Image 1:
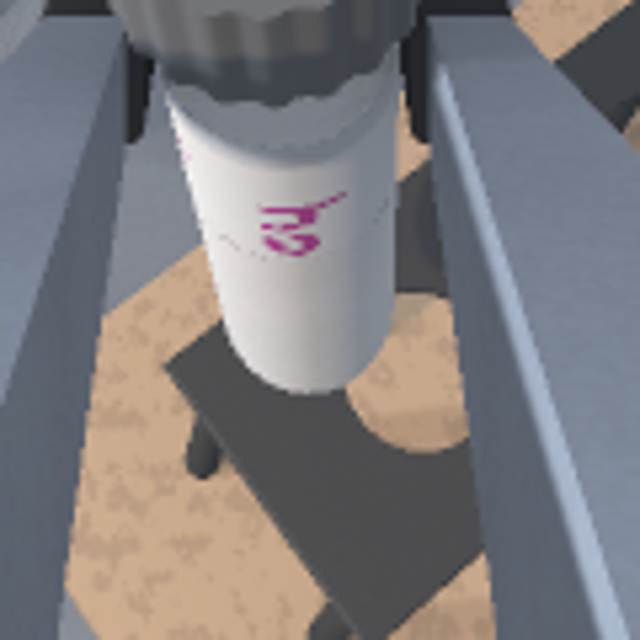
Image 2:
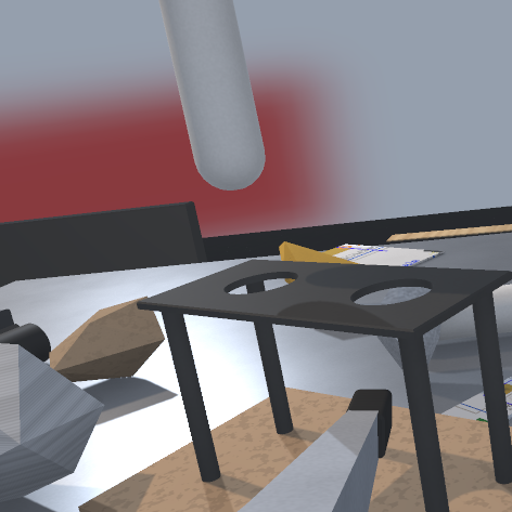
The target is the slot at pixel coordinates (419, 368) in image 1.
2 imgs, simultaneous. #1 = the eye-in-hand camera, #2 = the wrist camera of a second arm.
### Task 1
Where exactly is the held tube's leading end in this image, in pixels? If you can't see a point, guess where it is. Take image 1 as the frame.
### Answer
(310, 323)
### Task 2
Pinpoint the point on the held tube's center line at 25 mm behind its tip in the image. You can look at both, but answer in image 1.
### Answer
(303, 259)
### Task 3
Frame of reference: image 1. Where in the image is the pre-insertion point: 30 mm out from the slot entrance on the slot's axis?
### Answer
(462, 301)
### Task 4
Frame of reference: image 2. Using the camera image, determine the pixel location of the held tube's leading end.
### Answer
(237, 189)
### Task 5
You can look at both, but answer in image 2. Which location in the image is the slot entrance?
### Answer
(261, 282)
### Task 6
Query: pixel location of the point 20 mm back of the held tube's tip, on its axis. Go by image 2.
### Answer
(220, 114)
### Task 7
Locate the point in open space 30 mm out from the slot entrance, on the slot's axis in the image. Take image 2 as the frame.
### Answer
(237, 165)
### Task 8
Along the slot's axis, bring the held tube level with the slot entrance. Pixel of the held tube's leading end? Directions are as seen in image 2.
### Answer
(253, 270)
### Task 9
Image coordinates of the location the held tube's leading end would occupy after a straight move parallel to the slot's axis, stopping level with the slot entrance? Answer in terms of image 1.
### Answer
(290, 371)
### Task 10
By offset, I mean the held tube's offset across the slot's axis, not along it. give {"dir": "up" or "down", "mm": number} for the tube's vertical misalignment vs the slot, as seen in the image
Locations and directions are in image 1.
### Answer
{"dir": "down", "mm": 0.7}
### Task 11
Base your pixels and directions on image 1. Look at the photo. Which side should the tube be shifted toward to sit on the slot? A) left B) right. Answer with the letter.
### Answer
B
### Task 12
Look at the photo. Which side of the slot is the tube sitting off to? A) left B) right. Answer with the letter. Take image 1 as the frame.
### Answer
A
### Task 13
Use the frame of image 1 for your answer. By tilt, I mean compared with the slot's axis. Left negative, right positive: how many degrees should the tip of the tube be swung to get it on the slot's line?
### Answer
-8°
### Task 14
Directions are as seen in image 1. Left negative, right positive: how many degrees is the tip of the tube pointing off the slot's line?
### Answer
8°
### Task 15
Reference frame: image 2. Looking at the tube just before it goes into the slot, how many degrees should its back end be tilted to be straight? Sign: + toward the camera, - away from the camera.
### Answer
+8°
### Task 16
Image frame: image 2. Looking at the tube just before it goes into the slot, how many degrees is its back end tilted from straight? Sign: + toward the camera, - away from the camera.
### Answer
-8°
